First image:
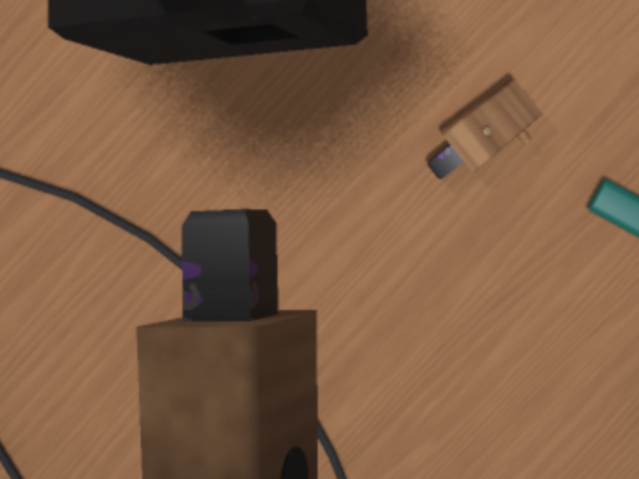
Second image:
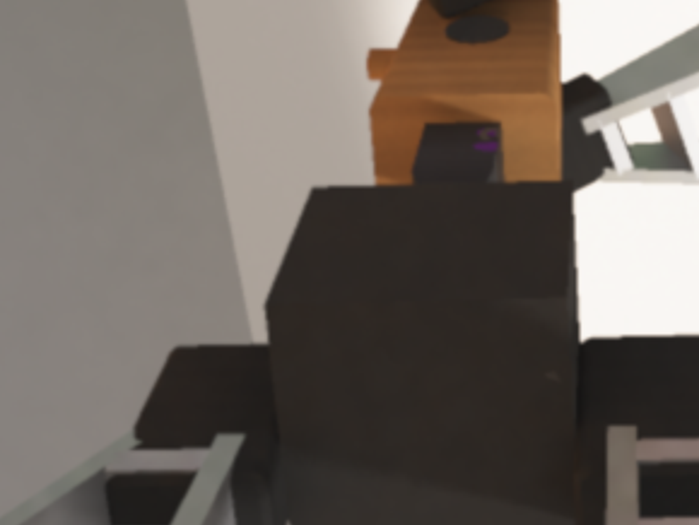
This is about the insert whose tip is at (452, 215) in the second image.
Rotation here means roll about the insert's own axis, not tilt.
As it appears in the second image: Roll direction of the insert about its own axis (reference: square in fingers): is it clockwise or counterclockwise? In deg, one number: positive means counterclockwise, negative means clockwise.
-17

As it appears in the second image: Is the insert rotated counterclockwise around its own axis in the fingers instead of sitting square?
No

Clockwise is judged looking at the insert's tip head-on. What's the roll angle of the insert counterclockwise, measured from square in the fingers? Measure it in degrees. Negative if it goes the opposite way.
-17
